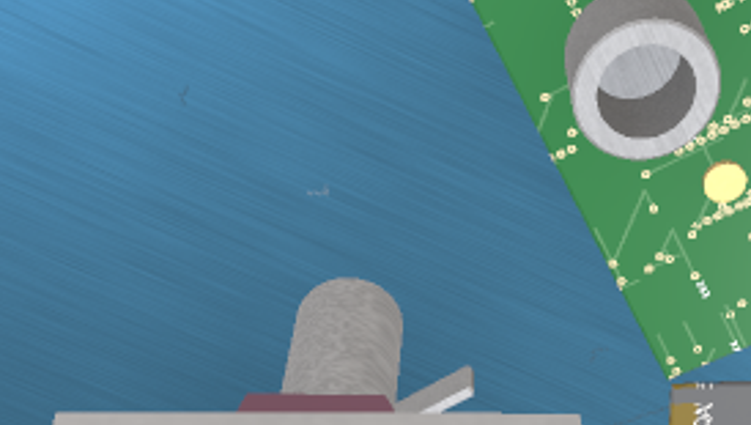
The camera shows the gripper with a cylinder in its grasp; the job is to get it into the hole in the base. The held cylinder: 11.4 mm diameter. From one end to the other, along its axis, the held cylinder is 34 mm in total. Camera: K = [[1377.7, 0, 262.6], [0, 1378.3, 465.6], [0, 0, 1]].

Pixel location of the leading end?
(349, 324)
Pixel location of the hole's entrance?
(646, 92)
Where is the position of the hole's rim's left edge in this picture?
(596, 98)
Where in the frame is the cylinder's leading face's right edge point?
(402, 320)
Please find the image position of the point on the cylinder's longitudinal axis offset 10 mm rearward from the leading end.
(341, 377)
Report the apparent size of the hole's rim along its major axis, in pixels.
103 px
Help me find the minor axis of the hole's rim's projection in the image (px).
90 px
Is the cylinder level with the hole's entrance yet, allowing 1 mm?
No
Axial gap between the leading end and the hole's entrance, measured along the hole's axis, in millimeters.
37.0 mm
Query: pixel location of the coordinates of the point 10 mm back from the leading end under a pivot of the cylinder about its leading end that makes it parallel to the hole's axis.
(342, 371)
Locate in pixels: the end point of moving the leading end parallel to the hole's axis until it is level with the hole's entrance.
(368, 185)
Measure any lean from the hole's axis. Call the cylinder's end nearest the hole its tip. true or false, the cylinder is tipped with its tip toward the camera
true
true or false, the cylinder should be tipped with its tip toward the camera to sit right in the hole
false
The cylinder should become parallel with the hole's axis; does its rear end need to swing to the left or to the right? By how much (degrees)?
Right, 1.3°
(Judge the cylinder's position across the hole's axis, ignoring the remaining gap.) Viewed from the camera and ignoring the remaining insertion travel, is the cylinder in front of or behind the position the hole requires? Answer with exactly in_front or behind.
behind
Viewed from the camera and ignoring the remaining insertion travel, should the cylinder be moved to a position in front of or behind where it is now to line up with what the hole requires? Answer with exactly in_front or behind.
in_front
